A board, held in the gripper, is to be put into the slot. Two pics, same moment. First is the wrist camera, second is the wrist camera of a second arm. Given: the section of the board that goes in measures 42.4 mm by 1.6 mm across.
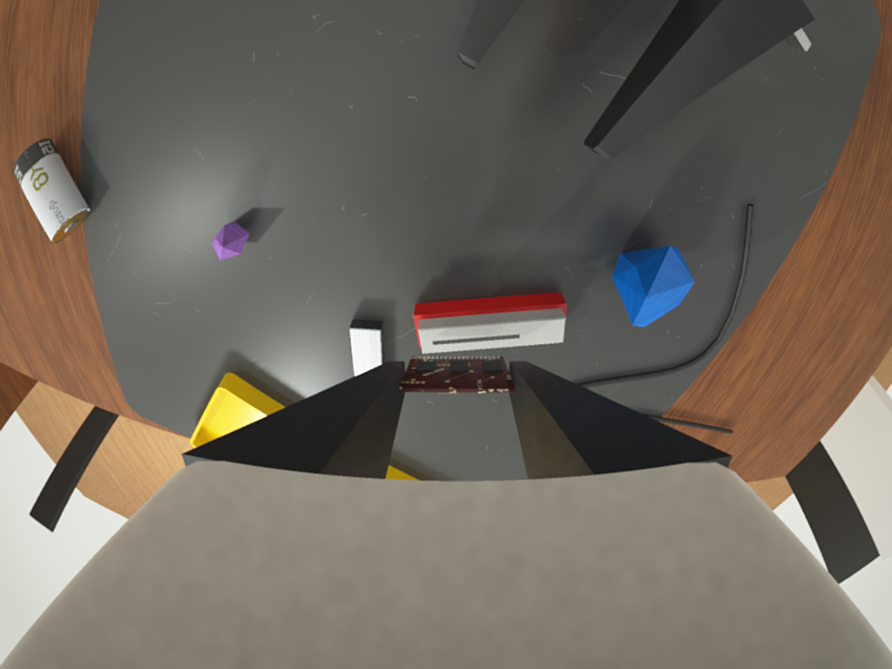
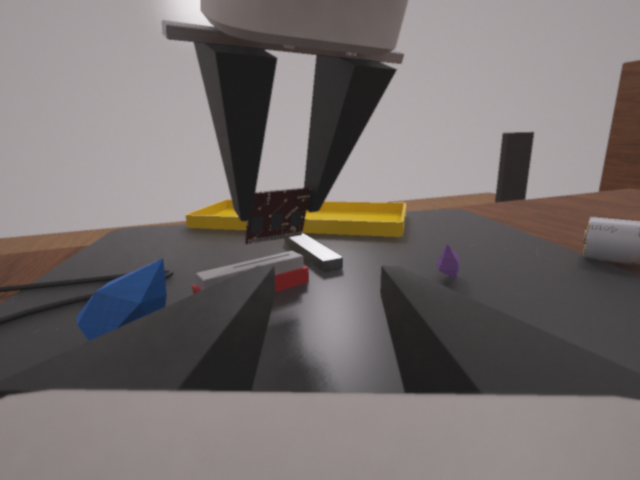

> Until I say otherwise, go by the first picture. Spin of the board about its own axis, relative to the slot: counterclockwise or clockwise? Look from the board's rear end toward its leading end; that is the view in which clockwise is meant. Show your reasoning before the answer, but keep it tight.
Across its leading end, its midline runs from (412, 357) to (502, 357)
Matched to the slot, that would run from (412, 361) to (502, 353)
So it's rolled about 5° clockwise
So: clockwise
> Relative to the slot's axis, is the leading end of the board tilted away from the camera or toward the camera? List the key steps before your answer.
Leading end at (457, 357)
30 mm back along its center line: (457, 382)
If it were straight, that would be at (458, 405)
The difference has a component of 19.7 px toward the camera
At about 1.77 px/mm, that's 19.7 / 1.77 = 11.1 mm
Its rear end leans asin(11.1 / 30) = 22° that way, so its leading end points away from the camera
So: away
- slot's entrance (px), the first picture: (476, 339)
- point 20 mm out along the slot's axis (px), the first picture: (478, 366)
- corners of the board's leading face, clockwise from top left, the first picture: (412, 355), (502, 355), (502, 359), (412, 359)
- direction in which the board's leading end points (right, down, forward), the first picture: [0.03, -0.25, 0.97]
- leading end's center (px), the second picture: (274, 239)
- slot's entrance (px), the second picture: (262, 260)
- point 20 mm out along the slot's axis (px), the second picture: (260, 232)
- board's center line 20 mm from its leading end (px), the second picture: (277, 215)
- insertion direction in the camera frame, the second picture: [0.03, 0.96, 0.28]
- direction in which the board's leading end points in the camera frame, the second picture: [-0.17, 0.81, 0.56]
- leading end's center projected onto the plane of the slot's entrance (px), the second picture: (275, 258)
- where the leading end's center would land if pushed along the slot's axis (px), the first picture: (456, 339)
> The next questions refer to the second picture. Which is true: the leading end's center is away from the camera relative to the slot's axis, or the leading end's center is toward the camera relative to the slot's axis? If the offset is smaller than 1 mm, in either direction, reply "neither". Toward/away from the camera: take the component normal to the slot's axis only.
away
